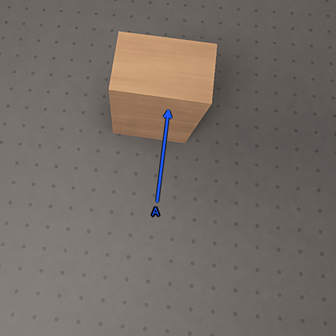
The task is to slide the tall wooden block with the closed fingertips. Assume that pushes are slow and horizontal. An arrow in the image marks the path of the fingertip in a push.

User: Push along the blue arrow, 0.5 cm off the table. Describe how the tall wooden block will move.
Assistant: It slides, and turns counterclockwise by about 35° (seen from above).
